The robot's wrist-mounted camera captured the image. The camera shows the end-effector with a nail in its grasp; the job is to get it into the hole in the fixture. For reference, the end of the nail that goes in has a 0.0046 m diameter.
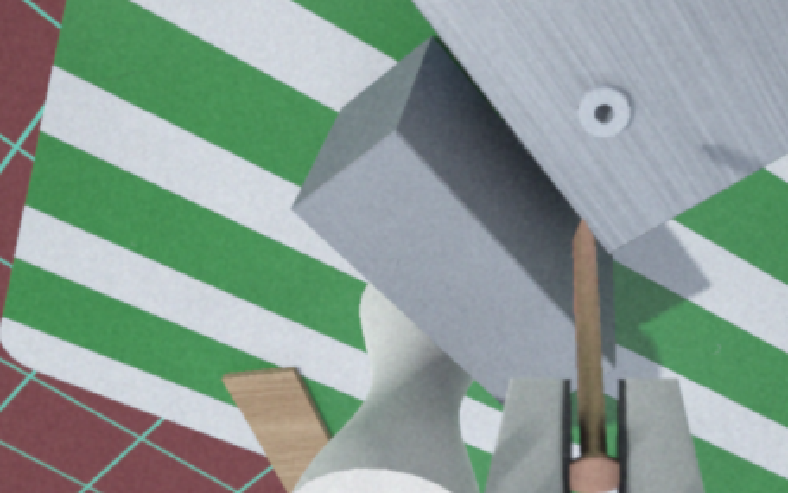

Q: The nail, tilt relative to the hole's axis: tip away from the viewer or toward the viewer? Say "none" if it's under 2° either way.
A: toward
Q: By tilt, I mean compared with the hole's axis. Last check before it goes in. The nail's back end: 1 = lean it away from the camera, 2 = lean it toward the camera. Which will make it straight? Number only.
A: 2
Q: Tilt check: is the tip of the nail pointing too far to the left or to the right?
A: left
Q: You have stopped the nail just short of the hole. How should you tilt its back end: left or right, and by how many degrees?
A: Left, 2°
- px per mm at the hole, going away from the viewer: 3.9
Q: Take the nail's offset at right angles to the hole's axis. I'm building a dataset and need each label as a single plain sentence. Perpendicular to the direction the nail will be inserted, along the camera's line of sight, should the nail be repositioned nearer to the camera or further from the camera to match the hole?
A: It should be repositioned nearer to the camera.
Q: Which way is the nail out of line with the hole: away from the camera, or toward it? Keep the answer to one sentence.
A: It is out of line away from the camera.
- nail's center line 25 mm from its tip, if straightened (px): (581, 291)
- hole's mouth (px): (604, 113)
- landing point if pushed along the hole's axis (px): (584, 123)
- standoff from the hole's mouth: 45.0 mm
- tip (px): (583, 220)
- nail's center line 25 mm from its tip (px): (586, 303)
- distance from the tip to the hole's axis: 5.4 mm
